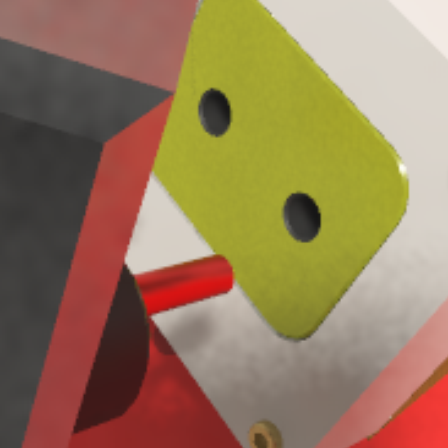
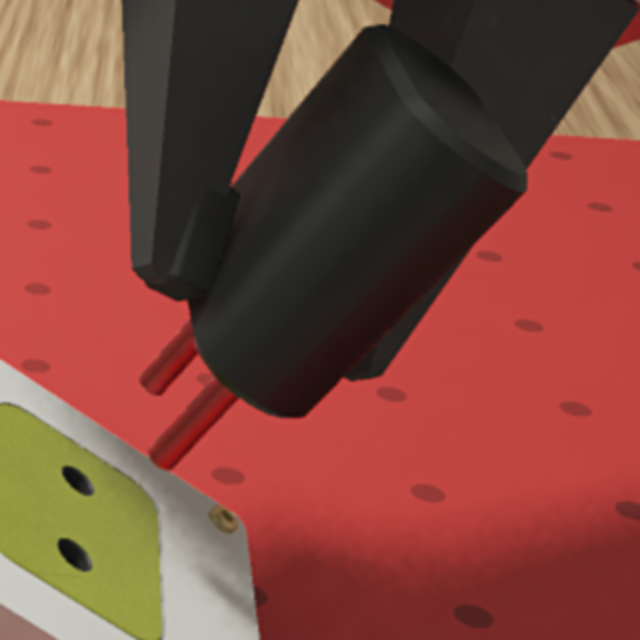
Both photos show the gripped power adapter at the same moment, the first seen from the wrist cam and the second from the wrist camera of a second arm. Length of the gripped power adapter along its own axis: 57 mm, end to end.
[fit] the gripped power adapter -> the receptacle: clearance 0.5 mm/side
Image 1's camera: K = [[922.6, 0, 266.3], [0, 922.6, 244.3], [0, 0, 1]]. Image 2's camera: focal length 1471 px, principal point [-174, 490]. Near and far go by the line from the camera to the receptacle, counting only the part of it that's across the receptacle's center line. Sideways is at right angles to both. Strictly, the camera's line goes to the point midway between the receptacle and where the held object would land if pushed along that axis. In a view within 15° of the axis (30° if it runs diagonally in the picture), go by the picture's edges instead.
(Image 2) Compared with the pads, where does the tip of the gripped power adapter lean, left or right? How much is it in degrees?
1 degree left
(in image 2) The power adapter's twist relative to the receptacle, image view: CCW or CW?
CCW
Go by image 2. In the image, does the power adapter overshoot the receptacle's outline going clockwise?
No.
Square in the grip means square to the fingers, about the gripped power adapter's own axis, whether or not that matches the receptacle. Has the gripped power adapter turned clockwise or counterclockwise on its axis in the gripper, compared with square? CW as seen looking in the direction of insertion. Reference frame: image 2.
Clockwise
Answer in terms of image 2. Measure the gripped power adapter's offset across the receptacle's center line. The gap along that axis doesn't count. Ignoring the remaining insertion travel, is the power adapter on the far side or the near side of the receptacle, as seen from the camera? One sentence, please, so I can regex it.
It is on the far side.
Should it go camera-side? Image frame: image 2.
Yes.
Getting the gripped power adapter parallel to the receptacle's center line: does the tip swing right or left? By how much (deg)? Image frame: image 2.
1 degree left
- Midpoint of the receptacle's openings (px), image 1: [256, 163]
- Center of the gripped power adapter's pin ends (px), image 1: [172, 214]
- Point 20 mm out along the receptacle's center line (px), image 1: [130, 186]
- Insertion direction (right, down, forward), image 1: [0.69, -0.19, 0.70]
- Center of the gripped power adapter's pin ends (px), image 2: [153, 423]
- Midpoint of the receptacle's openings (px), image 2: [76, 516]
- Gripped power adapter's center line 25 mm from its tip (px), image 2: [270, 293]
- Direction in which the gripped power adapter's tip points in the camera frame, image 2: [-0.50, 0.67, 0.55]
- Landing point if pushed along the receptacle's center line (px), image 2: [79, 500]
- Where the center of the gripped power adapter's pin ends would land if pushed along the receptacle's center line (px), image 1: [276, 191]
